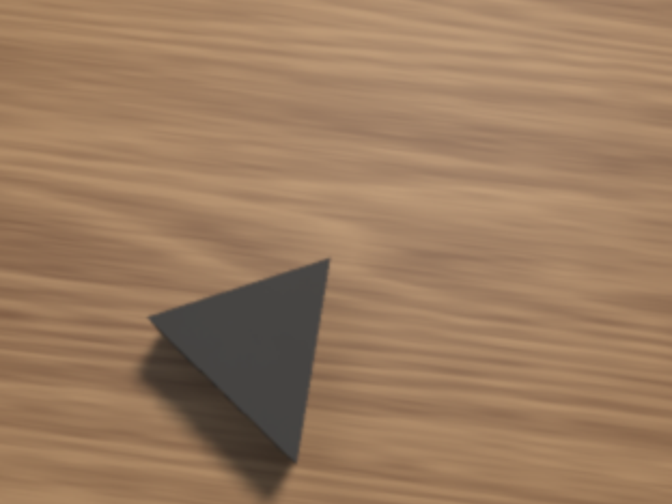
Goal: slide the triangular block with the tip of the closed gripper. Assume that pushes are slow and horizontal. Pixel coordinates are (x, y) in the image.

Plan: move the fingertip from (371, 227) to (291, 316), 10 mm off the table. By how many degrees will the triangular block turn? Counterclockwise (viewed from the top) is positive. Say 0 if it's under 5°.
0
